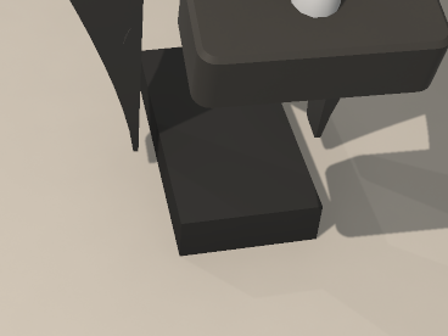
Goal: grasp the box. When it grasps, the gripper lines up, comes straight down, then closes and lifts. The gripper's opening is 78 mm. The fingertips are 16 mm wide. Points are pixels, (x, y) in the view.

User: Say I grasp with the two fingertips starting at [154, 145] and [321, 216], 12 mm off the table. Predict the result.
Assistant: A finger hits the box on the way in.
